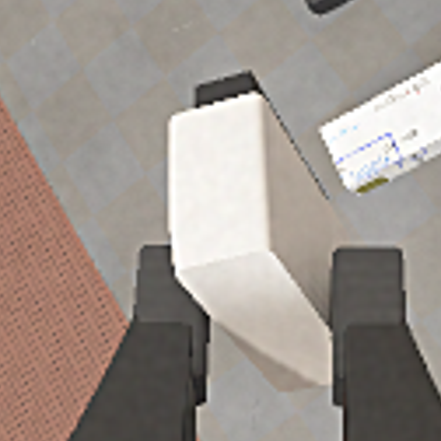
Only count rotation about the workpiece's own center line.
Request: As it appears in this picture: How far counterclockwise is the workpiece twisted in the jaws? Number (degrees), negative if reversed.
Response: 20
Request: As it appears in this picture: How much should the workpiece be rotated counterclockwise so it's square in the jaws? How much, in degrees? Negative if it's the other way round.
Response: -20
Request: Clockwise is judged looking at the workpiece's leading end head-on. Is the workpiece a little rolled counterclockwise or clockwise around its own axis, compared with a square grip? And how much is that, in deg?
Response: clockwise, 20°
